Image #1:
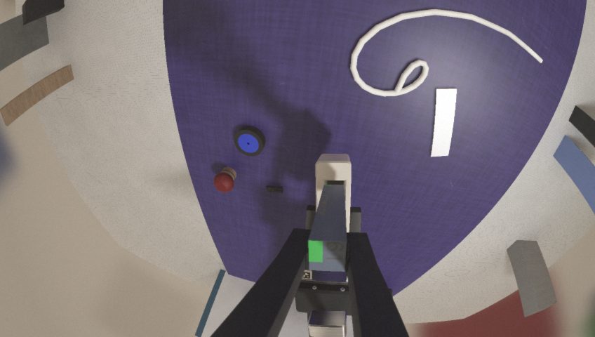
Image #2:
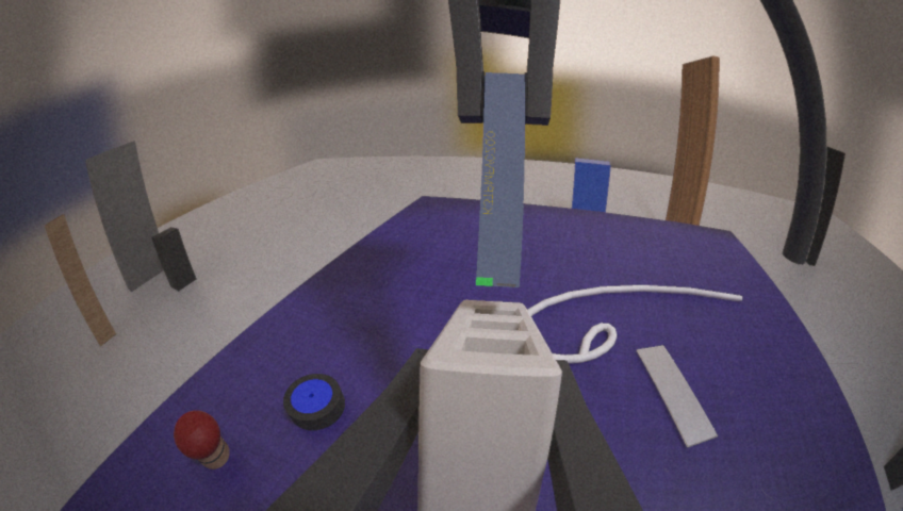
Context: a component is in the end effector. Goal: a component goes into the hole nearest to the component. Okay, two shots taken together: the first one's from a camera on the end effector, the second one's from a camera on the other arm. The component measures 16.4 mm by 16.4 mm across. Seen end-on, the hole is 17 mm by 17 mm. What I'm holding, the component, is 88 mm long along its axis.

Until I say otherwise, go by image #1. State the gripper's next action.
It's lined up and straight, so guide it straight in.
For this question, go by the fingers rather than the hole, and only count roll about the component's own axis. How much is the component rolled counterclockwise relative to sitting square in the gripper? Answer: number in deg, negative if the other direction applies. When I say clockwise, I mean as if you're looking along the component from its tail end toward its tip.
3
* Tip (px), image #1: (334, 194)
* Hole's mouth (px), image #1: (334, 190)
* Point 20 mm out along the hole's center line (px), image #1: (333, 198)
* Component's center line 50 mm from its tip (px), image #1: (331, 220)
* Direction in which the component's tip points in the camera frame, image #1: [0.18, -0.20, 0.96]
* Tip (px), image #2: (497, 284)
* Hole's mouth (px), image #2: (495, 310)
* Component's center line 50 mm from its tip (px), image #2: (503, 161)
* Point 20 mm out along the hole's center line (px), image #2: (498, 260)
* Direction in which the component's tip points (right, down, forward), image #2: [-0.05, 1.00, 0.01]
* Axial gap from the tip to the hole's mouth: 10.4 mm
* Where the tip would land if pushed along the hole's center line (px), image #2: (495, 310)
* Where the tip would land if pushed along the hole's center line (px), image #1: (334, 190)
